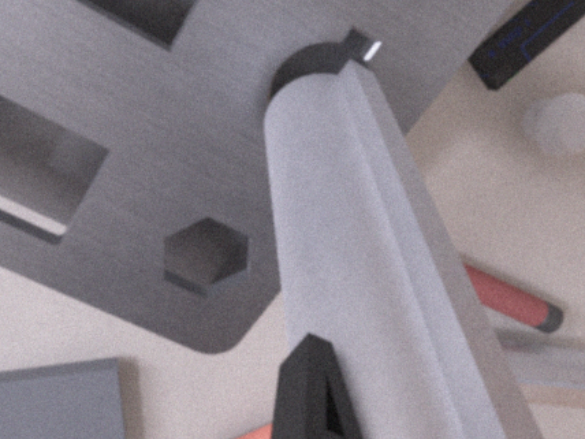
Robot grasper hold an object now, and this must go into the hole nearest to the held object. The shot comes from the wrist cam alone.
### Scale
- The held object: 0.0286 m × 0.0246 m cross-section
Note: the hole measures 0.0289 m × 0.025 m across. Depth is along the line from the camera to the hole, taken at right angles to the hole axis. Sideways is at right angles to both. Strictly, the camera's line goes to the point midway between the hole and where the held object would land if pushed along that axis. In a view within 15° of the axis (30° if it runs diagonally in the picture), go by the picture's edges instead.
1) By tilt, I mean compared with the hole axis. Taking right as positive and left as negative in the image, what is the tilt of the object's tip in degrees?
6°
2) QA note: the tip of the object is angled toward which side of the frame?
Right
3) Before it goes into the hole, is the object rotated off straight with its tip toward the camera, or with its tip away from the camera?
It's rotated with its tip toward the camera.
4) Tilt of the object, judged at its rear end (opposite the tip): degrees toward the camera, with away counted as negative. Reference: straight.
-2°
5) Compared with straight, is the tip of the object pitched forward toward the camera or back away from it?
The tip is pitched forward toward the camera.
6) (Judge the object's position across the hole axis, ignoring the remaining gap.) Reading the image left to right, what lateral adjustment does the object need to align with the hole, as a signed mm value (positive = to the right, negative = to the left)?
+3.9 mm
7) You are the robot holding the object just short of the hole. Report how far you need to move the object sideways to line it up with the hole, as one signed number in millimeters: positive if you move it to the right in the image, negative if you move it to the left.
+3.9 mm
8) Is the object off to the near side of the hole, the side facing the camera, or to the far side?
far
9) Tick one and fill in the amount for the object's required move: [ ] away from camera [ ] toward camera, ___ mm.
Toward camera, 2.0 mm
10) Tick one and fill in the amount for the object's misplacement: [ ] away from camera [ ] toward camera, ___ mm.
Away from camera, 2.0 mm
